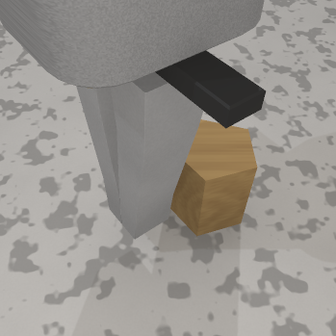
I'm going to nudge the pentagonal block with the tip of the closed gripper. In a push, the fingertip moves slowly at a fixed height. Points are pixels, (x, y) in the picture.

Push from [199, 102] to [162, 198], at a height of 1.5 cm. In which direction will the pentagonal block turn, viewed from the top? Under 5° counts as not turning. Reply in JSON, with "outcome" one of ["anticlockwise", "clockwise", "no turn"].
{"outcome": "anticlockwise"}
